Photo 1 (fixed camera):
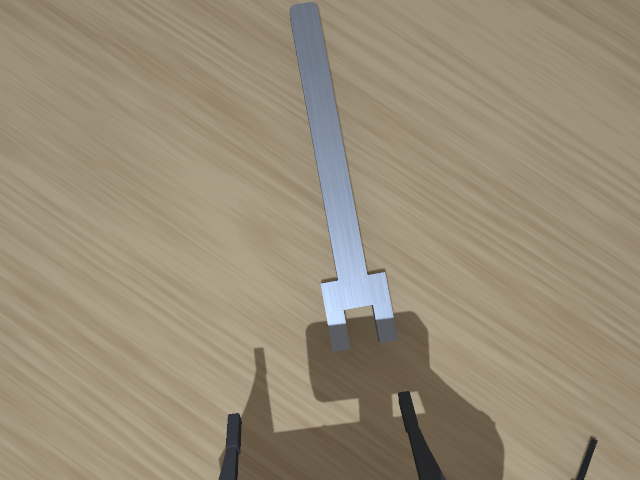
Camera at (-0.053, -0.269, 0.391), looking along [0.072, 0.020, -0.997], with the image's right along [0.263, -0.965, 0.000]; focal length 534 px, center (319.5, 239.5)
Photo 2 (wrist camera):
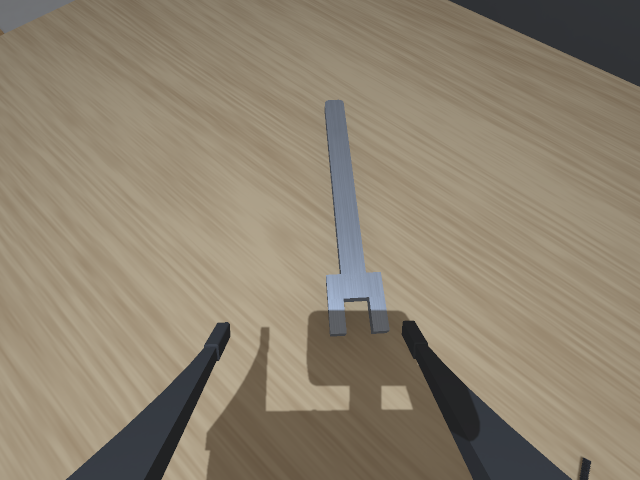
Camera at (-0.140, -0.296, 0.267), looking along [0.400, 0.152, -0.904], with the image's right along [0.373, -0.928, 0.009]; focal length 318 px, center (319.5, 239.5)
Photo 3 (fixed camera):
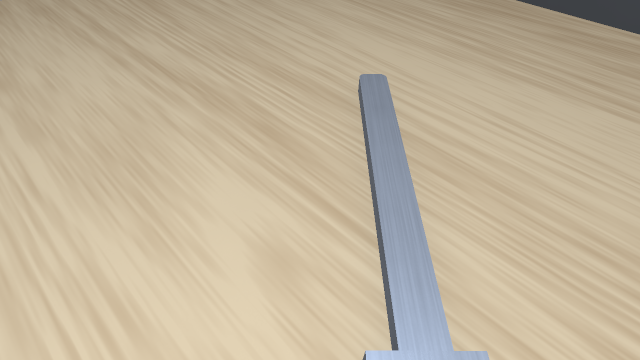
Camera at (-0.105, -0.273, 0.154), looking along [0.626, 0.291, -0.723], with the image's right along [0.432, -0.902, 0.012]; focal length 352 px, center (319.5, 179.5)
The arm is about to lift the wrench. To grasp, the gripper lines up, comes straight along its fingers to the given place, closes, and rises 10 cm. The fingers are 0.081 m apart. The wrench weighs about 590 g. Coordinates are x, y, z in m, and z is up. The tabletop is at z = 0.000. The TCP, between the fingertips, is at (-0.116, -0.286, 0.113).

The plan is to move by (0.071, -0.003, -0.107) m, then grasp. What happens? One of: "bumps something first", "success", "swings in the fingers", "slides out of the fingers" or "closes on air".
swings in the fingers

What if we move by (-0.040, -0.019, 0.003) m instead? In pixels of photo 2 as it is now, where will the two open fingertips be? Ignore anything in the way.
(220, 440) and (420, 438)

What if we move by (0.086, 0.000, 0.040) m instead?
(299, 138) and (472, 138)
